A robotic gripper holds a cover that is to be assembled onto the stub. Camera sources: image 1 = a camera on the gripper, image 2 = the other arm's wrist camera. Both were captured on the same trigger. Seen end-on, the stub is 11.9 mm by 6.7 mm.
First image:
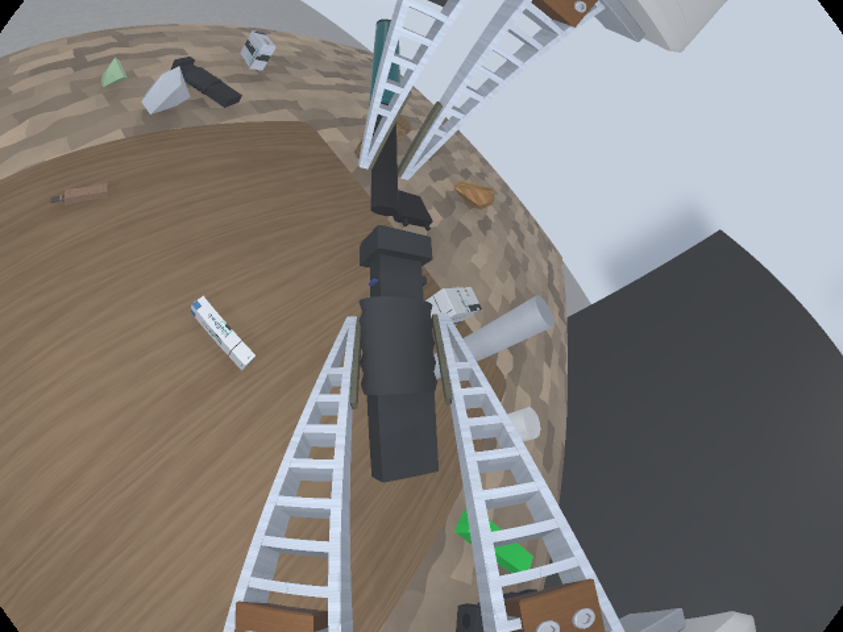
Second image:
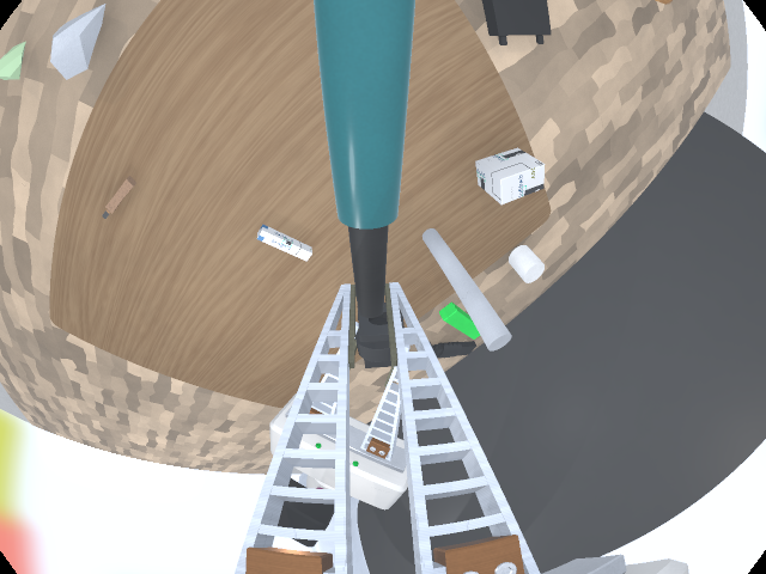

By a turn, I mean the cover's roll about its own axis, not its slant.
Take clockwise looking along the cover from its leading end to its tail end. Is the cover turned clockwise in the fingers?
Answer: no
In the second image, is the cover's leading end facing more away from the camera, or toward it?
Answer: toward
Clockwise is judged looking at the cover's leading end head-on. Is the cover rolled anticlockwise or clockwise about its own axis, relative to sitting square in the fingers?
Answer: anticlockwise
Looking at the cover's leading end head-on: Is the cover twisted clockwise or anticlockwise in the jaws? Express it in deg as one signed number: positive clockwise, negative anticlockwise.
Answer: -29
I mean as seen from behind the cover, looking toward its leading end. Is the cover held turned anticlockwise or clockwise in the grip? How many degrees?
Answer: clockwise, 29°
